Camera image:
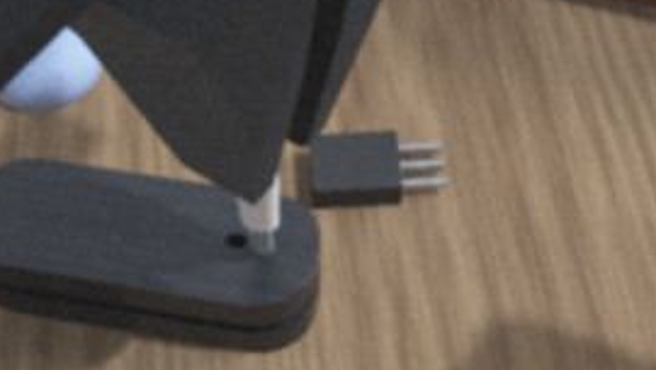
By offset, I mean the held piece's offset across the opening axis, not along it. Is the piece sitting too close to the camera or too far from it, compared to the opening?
Too close
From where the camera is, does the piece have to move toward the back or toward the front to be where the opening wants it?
back
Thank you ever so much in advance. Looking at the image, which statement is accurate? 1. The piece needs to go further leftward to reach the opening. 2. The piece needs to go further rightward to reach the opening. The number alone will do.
1
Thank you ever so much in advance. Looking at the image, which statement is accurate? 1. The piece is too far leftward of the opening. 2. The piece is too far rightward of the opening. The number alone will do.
2
